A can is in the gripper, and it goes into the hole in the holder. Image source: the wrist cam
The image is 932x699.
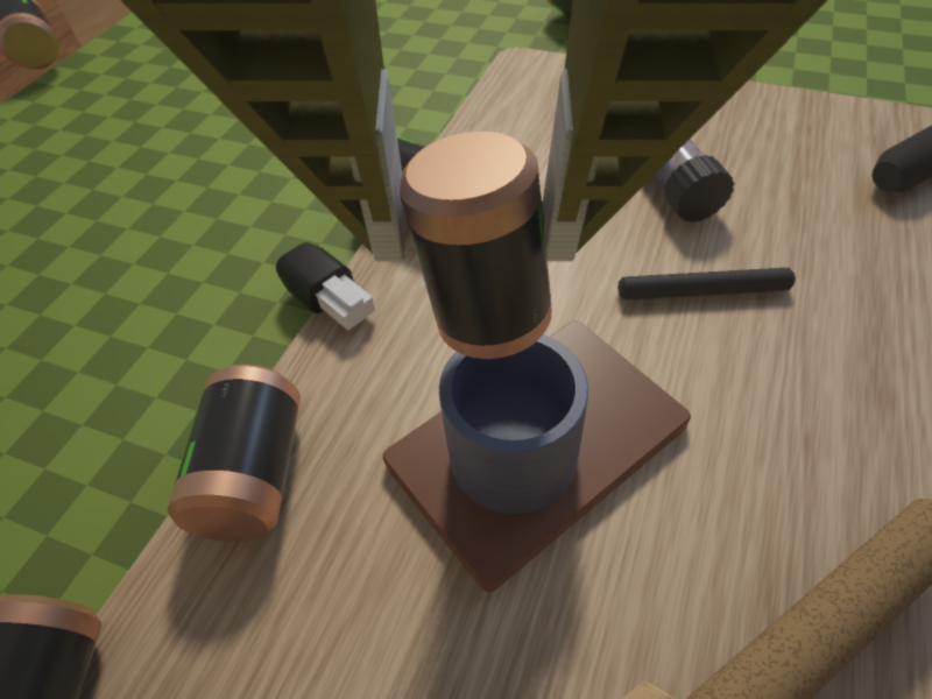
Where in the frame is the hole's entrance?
x=513, y=385
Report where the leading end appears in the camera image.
x=495, y=321
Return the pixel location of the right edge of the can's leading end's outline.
x=543, y=316
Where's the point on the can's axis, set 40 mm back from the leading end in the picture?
x=466, y=166
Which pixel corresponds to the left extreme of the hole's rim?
x=451, y=386
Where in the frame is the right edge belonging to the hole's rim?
x=575, y=384
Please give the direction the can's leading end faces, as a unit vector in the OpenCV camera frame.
[0.16, 0.67, 0.72]
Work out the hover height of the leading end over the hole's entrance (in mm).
11.2 mm
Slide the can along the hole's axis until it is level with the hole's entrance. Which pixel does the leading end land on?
x=496, y=351
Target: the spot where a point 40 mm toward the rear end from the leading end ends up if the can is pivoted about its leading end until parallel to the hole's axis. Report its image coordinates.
x=489, y=175
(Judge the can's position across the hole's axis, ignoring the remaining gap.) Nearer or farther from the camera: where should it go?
nearer
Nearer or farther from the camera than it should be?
farther
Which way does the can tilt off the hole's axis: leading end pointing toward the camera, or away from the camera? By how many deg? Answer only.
Toward, 4.6 degrees
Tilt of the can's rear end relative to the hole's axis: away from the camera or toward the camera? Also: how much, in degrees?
Away, 4.6 degrees
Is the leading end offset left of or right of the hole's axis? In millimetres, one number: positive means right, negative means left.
-3.7
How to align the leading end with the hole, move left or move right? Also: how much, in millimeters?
Right, 3.7 mm
